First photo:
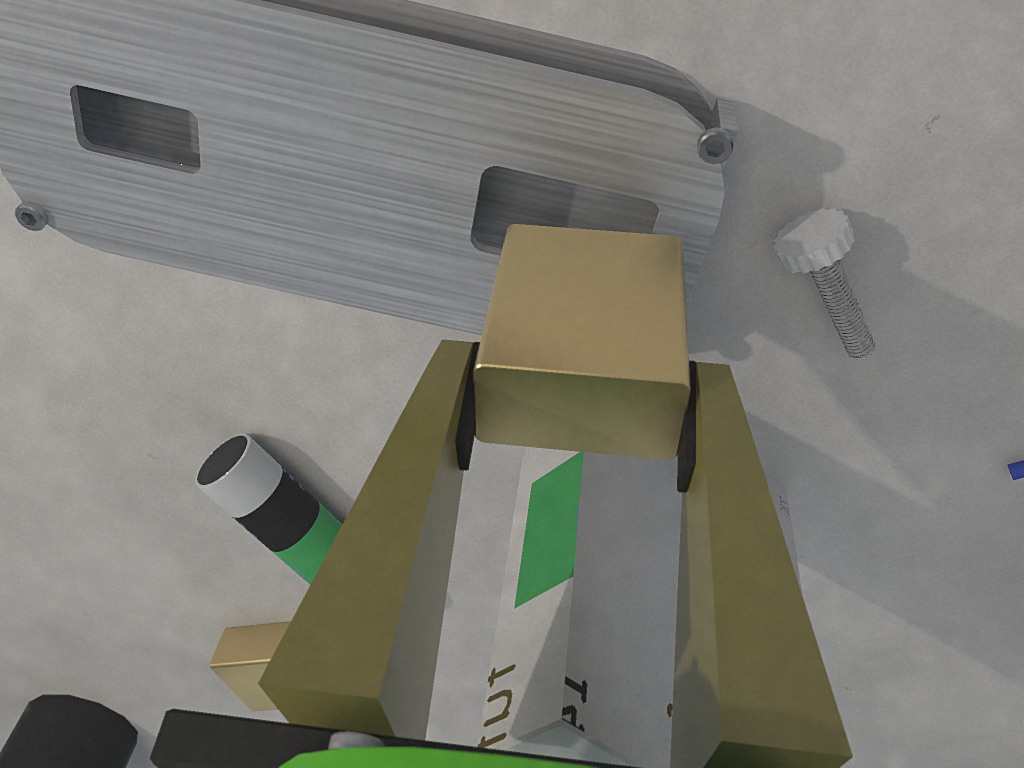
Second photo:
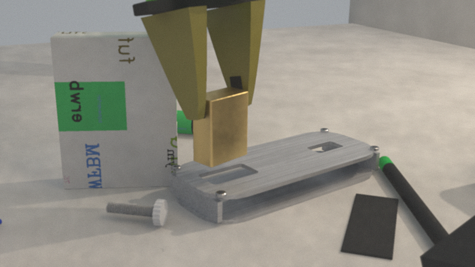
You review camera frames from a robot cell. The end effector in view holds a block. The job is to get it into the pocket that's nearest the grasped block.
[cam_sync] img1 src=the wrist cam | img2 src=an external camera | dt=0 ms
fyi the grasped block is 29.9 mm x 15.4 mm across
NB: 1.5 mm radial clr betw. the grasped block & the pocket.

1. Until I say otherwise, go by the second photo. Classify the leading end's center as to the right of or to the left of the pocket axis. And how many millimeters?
4.7 mm left

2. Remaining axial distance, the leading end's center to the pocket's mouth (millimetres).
11.6 mm

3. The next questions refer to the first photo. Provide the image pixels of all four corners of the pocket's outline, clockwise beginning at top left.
(483, 162), (664, 203), (635, 286), (468, 248)

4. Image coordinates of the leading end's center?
(591, 267)

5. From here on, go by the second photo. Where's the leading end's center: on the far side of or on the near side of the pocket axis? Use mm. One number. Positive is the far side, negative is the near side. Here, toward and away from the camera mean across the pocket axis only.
-3.8

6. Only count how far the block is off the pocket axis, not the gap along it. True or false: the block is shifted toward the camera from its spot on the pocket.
True

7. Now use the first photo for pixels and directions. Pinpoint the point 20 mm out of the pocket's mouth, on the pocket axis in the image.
(553, 289)

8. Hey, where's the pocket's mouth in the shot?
(562, 226)

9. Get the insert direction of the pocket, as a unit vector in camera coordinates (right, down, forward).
[0.12, -0.65, 0.75]

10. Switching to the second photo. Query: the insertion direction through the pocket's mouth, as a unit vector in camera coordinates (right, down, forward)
[-0.01, 0.95, 0.32]

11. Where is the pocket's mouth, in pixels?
(228, 173)

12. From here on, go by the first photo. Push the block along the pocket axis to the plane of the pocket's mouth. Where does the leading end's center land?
(594, 232)

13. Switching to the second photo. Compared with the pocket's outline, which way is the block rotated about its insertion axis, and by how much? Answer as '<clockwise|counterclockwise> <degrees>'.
counterclockwise 10

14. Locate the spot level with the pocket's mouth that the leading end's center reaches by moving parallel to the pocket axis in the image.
(220, 176)

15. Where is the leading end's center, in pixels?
(220, 157)

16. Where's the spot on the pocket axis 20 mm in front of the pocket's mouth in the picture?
(228, 141)

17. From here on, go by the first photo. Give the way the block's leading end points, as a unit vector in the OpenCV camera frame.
[0.12, -0.65, 0.75]

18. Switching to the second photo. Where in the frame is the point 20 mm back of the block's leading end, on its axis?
(220, 124)

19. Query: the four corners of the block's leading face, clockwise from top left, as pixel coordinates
(192, 160), (229, 147), (248, 154), (211, 167)

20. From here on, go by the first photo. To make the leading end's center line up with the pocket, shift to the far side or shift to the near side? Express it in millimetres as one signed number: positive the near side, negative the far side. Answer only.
0.4
